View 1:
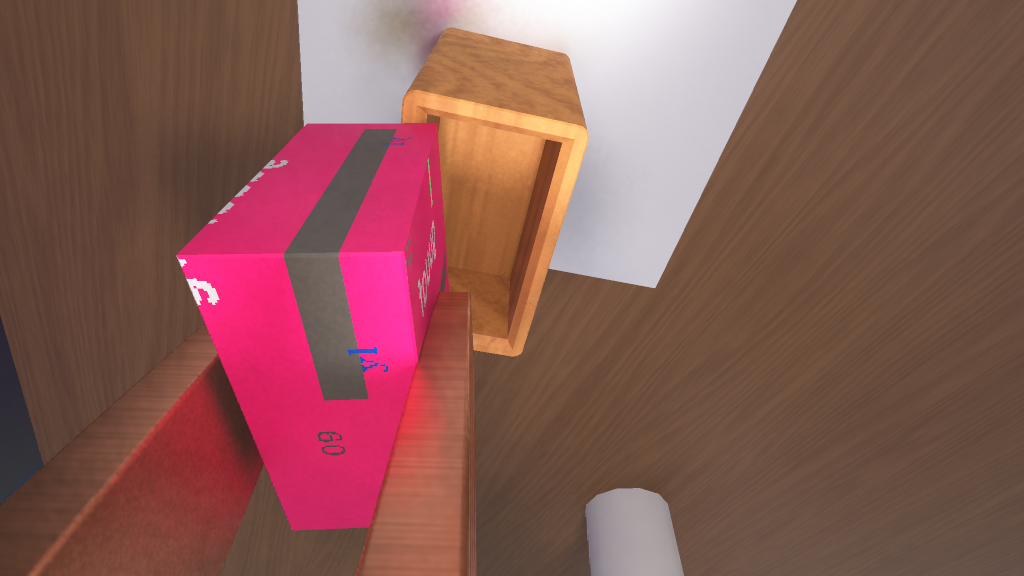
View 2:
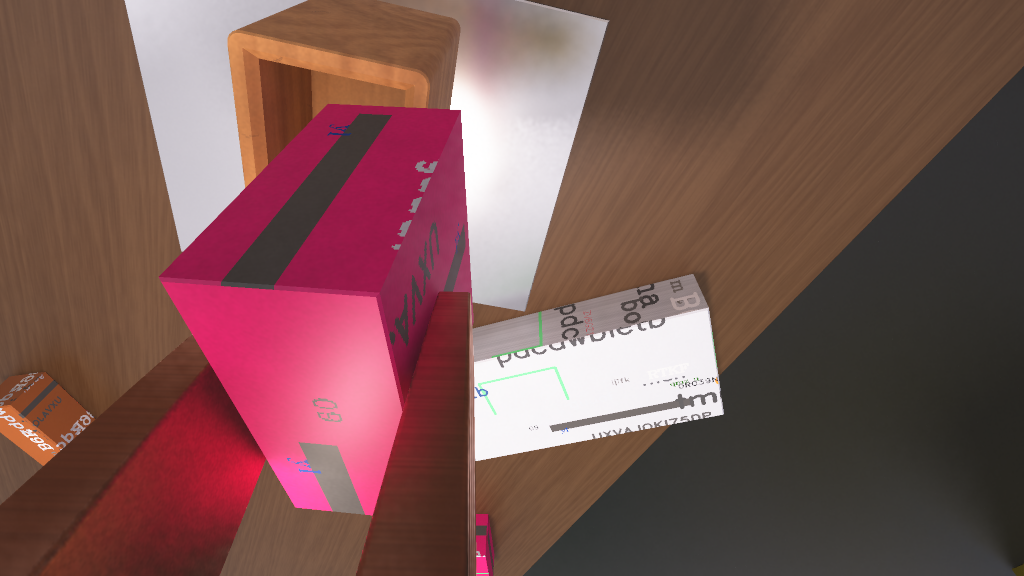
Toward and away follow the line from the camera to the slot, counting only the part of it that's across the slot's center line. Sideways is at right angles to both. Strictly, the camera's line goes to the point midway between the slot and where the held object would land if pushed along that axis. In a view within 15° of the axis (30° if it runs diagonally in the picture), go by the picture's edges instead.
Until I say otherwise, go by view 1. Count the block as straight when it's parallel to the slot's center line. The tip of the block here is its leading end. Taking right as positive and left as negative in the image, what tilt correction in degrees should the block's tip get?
2.8°
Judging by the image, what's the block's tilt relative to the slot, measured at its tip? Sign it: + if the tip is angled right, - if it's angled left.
-2.8°
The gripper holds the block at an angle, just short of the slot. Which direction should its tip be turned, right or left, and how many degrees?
Right, 2.8 degrees
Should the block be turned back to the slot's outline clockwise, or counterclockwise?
clockwise
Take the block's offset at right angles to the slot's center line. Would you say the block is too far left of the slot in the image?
Yes
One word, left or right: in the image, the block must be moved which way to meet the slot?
right
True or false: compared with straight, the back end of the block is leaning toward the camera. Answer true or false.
true
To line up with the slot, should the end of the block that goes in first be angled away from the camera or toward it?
toward
